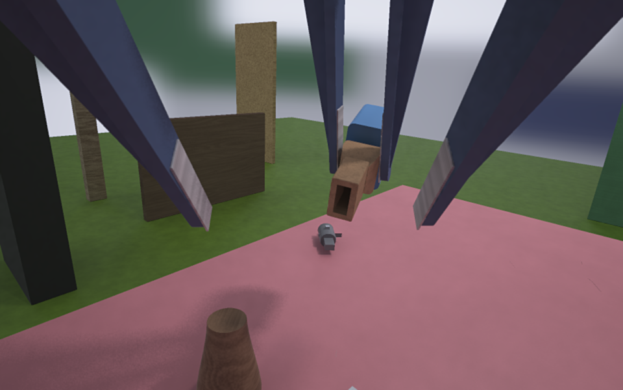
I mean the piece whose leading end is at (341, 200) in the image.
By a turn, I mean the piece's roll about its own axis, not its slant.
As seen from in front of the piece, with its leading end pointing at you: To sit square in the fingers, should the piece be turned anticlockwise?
yes
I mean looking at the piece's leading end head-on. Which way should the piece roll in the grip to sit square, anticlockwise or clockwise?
anticlockwise
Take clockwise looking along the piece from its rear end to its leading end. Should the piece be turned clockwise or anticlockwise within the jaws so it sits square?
clockwise
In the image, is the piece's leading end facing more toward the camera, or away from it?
toward
